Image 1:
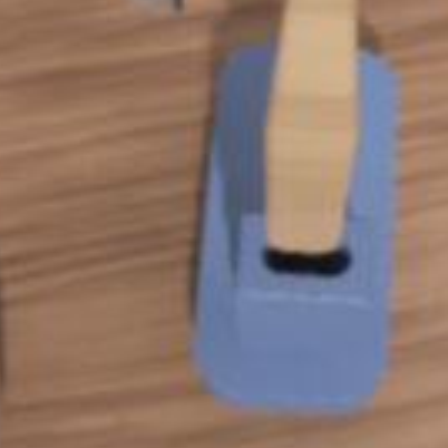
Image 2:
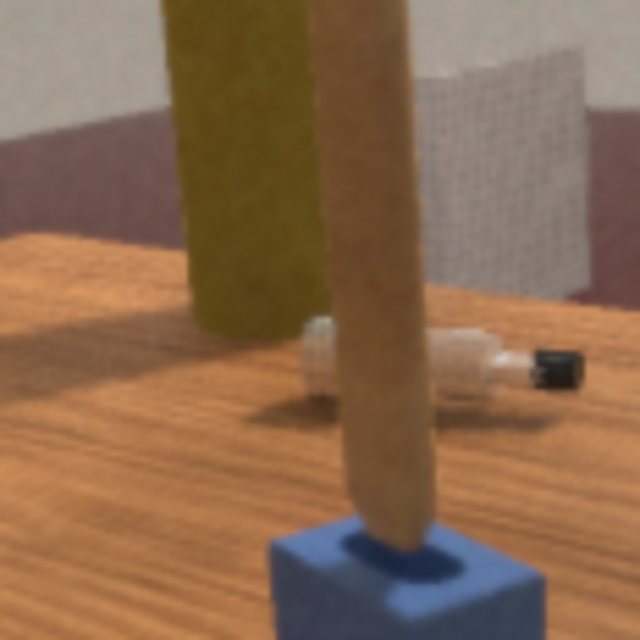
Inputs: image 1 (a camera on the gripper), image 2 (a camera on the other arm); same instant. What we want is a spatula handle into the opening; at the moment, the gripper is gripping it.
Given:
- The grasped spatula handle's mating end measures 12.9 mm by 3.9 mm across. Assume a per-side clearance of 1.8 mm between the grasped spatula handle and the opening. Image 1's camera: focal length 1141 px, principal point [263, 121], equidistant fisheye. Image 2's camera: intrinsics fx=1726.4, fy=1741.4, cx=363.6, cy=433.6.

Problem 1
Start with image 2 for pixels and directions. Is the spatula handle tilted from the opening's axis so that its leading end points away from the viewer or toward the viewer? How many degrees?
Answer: 0°
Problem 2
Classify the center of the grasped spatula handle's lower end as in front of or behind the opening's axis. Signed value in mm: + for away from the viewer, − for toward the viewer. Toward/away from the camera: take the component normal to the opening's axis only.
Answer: -1.5
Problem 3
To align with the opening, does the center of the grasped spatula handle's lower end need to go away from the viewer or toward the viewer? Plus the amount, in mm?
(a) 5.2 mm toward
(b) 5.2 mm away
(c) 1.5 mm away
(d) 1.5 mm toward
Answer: c
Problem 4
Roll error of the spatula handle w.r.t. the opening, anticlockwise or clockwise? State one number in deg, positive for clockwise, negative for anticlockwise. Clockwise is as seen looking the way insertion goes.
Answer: 0
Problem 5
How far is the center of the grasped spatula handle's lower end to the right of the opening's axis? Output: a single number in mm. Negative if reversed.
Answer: -0.5
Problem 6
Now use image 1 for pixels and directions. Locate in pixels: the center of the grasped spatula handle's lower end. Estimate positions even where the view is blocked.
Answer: [302, 245]
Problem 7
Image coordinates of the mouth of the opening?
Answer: [306, 256]
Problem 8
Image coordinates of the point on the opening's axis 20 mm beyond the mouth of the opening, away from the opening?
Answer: [309, 219]
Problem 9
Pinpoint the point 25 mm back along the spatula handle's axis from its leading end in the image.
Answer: [305, 195]
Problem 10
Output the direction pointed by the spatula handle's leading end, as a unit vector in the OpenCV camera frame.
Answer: [0.01, 0.41, 0.91]
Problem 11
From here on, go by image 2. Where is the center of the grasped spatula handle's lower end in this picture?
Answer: [394, 539]
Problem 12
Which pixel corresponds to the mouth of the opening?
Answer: [400, 555]
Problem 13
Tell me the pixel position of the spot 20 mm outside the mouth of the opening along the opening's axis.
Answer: [388, 356]
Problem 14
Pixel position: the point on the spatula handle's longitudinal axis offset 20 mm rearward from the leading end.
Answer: [380, 336]
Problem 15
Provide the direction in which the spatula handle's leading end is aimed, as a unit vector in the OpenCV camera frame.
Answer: [0.07, 0.95, 0.31]
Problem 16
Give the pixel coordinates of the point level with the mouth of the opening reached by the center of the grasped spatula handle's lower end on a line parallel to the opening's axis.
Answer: [395, 561]
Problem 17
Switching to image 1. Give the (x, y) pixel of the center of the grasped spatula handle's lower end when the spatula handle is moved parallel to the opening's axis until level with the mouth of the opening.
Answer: [301, 249]
